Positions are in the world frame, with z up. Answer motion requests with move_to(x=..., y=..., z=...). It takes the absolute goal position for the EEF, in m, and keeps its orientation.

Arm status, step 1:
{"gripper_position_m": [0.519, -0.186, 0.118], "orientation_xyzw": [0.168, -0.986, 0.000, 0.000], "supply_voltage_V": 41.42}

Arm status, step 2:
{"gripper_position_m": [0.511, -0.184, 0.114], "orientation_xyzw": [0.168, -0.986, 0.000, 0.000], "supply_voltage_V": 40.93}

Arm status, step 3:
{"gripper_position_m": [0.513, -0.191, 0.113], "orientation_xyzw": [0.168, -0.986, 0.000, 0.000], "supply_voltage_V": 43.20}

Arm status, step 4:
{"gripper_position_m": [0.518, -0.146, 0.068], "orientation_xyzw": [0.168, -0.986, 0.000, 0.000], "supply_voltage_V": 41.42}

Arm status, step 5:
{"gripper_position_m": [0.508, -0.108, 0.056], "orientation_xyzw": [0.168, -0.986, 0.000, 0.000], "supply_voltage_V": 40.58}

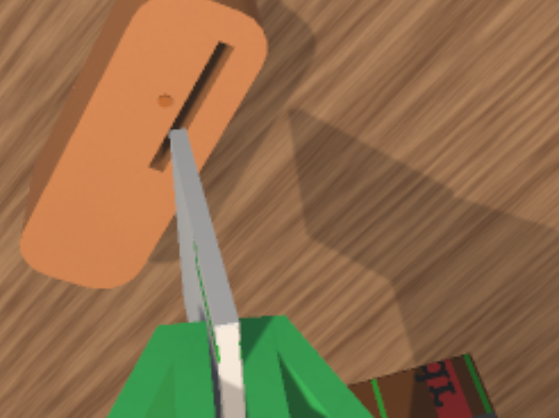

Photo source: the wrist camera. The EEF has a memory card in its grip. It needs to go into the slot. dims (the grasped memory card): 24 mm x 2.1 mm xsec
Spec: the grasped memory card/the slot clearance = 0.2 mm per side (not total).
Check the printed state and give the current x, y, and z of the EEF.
[0.508, -0.108, 0.056]

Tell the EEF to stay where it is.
move_to(x=0.508, y=-0.108, z=0.056)

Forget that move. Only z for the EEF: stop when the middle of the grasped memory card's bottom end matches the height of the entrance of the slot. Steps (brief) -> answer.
Now at [0.508, -0.108, 0.056]
Move by [0.000, 0.000, -0.016]
x: 0.508 + 0.000 = 0.508
y: -0.108 + 0.000 = -0.108
z: 0.056 - 0.016 = 0.040
Final answer: move_to(x=0.508, y=-0.108, z=0.040)
